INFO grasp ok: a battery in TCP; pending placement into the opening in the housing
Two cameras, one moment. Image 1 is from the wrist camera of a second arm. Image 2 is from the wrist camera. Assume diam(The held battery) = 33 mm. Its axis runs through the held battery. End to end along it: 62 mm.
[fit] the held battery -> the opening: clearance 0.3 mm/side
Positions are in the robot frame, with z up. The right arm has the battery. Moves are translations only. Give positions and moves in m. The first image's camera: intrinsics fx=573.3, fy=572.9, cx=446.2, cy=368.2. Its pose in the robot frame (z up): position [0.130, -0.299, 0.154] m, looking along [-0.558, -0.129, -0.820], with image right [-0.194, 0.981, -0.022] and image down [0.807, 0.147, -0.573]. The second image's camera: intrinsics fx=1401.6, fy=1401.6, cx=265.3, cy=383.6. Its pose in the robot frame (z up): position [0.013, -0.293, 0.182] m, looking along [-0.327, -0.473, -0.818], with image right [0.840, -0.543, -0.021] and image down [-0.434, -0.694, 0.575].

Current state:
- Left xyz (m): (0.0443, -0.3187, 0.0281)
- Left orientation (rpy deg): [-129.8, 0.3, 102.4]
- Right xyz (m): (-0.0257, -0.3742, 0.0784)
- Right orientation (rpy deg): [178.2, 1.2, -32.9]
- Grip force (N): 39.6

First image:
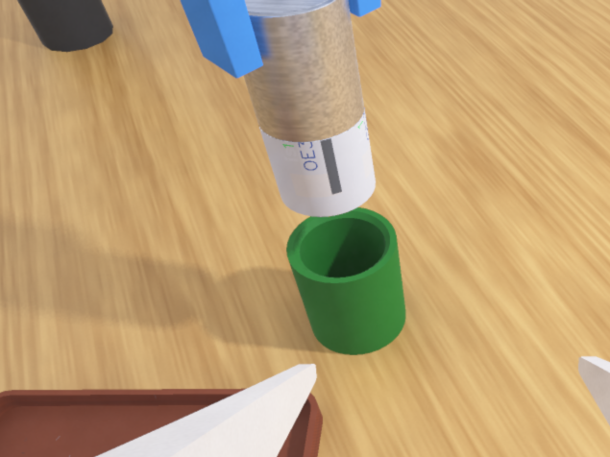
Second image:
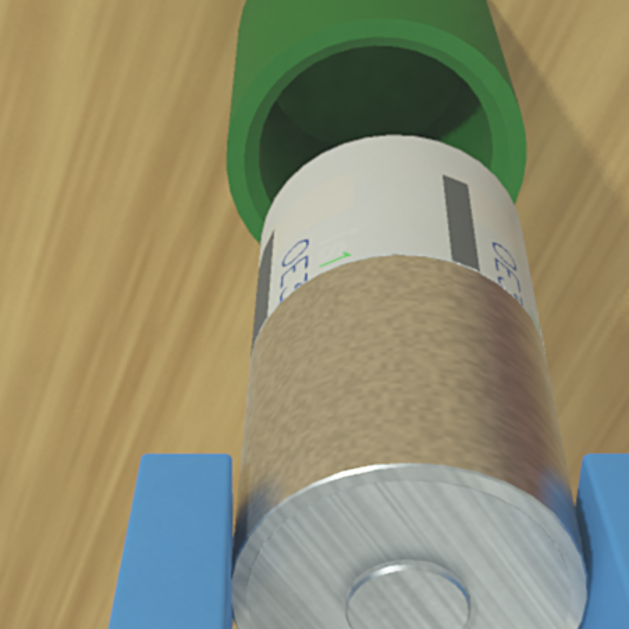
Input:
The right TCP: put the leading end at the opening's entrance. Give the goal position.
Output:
(-0.0267, -0.3743, 0.0520)
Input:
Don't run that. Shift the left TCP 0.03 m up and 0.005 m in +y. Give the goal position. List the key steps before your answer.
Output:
Now at (0.0443, -0.3187, 0.0281)
Move by (0.0000, 0.0050, 0.0300)
x: 0.0443 + 0.0000 = 0.0443
y: -0.3187 + 0.0050 = -0.3137
z: 0.0281 + 0.0300 = 0.0581
=> (0.0443, -0.3137, 0.0581)
